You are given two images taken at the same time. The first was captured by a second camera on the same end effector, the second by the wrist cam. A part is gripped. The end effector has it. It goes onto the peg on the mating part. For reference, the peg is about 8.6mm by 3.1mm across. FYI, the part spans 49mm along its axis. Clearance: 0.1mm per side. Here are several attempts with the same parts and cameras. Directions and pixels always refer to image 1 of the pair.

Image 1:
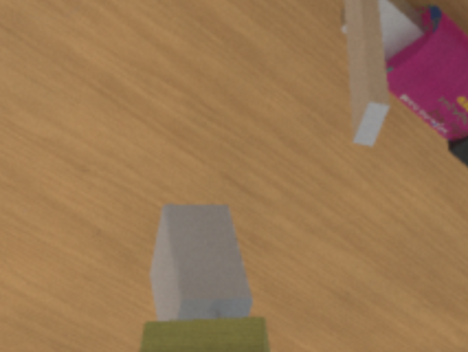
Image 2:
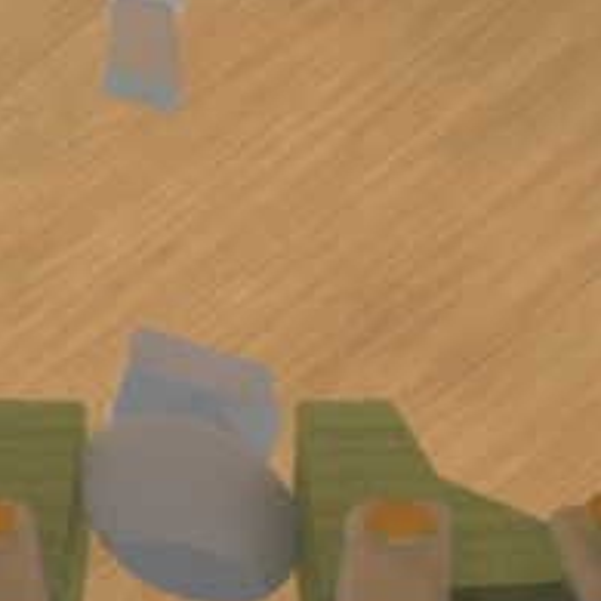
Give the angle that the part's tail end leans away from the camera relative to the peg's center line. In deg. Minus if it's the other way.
-3

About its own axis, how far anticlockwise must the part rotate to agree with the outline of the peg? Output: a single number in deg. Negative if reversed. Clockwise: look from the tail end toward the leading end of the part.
1

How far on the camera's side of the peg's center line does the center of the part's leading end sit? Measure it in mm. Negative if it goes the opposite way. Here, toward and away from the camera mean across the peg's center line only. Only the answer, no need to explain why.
-7

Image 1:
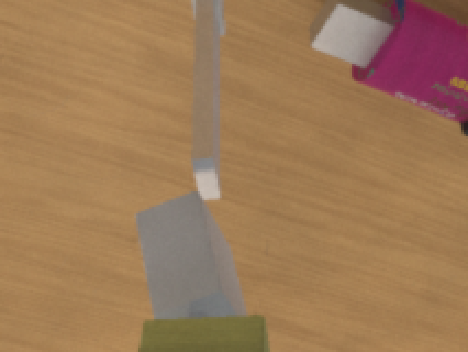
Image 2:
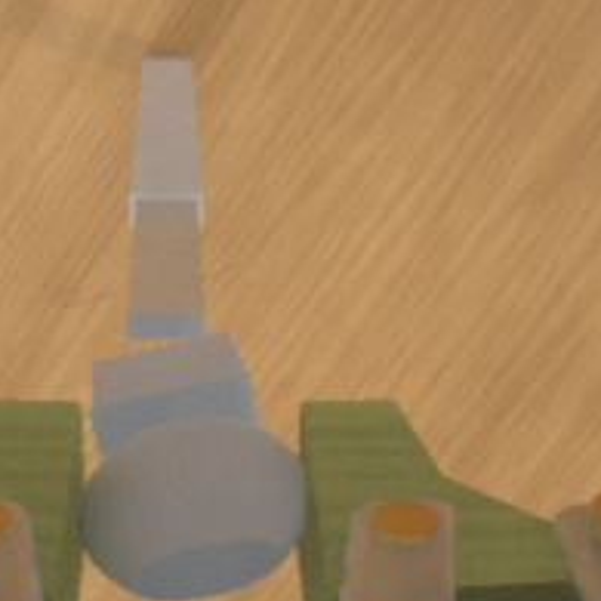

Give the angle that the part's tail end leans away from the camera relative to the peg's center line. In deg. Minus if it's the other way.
1

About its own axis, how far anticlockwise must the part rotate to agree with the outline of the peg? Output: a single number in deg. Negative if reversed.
-12

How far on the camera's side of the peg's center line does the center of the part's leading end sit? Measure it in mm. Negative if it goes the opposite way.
-1

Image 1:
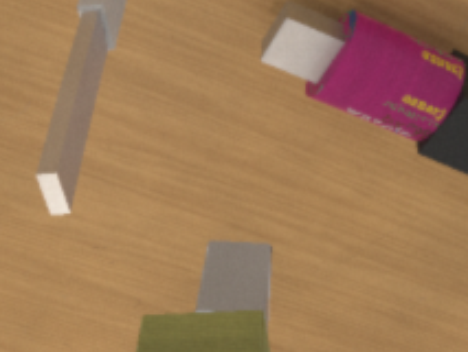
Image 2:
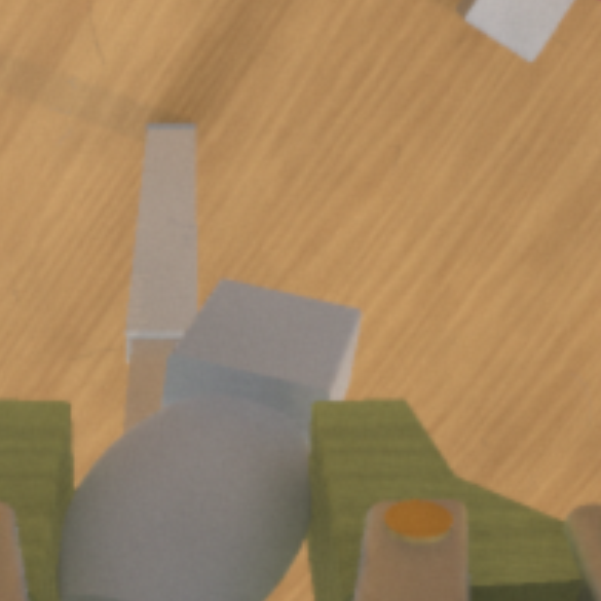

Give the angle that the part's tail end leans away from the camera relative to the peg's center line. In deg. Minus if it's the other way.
-16

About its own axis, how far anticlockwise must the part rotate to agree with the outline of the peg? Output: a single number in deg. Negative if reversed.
7

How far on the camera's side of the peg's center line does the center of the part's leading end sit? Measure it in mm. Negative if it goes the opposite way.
-6

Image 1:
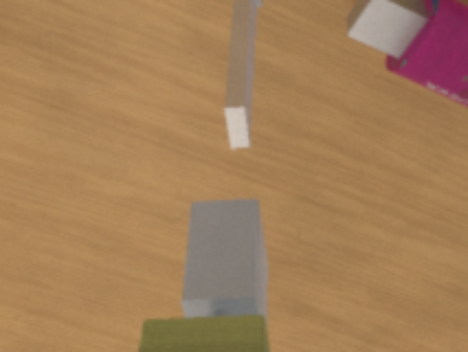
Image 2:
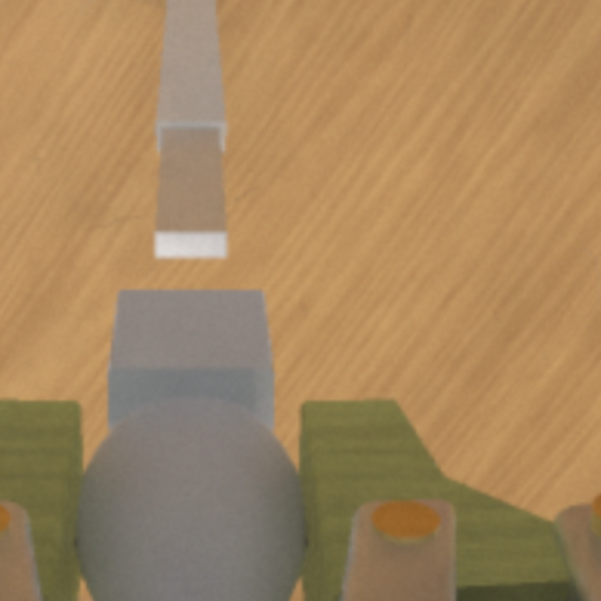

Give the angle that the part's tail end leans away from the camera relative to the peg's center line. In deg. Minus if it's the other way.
0

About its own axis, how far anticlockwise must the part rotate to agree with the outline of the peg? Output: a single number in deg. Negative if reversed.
0

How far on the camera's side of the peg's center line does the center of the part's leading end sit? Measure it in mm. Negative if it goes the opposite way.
0

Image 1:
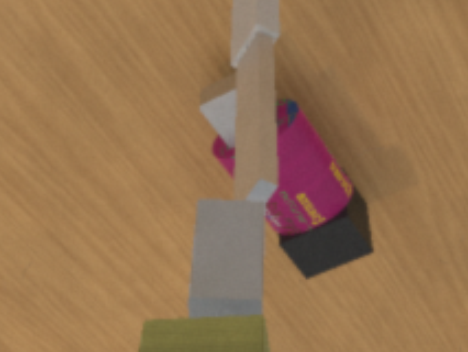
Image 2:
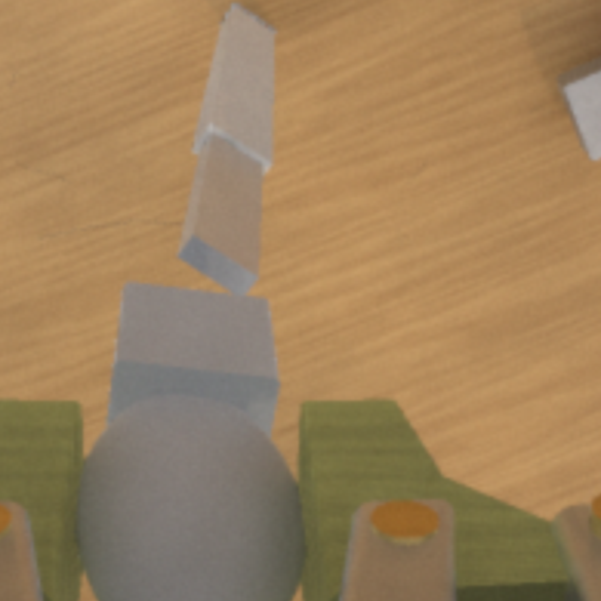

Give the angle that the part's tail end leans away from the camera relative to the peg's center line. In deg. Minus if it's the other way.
4

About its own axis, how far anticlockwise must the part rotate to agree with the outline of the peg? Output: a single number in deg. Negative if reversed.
-26

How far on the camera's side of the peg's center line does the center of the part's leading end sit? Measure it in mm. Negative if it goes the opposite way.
2

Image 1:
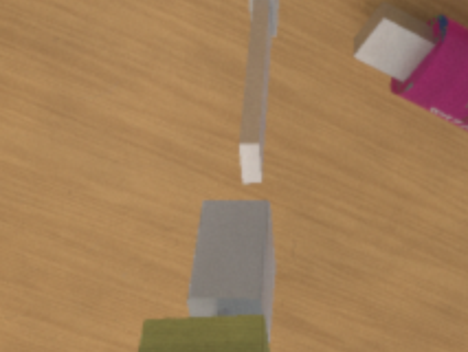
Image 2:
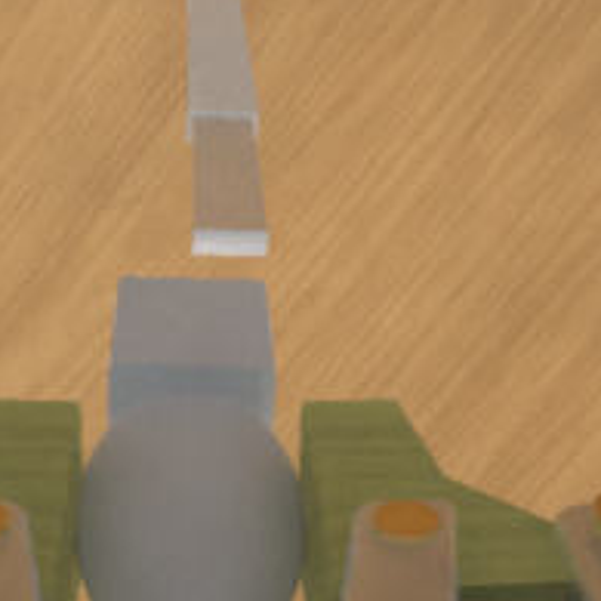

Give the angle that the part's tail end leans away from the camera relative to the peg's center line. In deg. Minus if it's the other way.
0

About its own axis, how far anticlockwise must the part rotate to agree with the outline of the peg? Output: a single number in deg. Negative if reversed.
-1

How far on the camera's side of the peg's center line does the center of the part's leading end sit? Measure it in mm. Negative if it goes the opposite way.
4
